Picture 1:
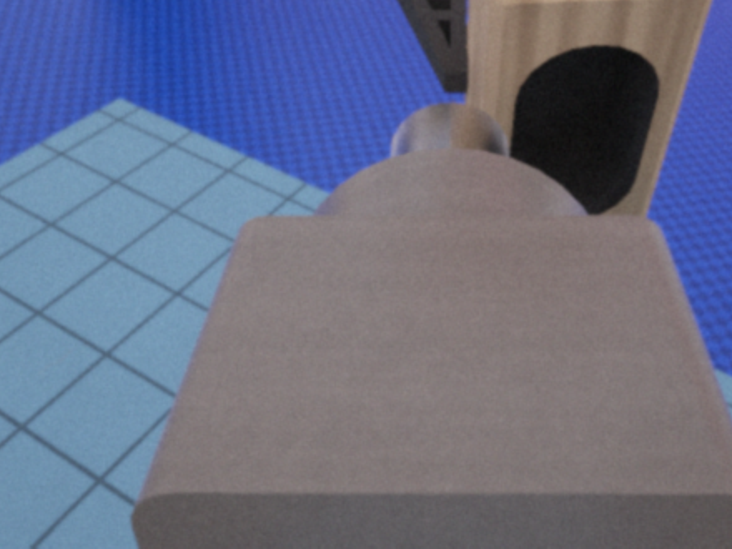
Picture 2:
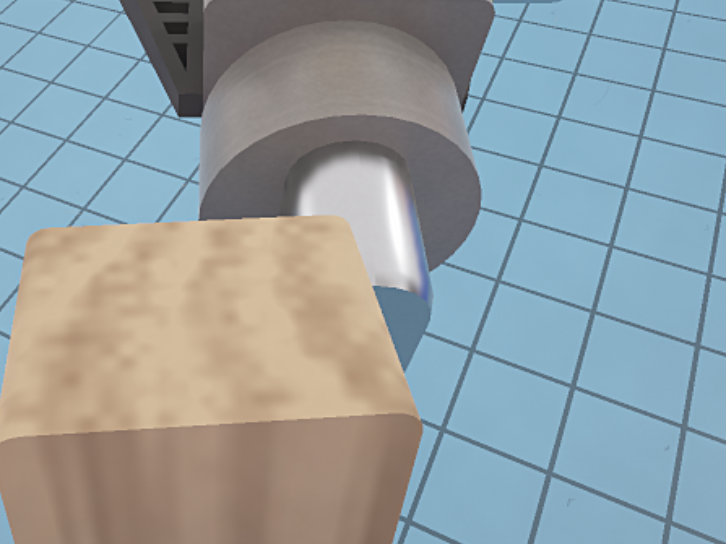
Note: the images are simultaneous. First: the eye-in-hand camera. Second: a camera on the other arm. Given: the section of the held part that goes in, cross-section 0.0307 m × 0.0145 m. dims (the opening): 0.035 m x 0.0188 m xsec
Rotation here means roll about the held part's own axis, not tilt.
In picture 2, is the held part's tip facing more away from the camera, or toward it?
toward
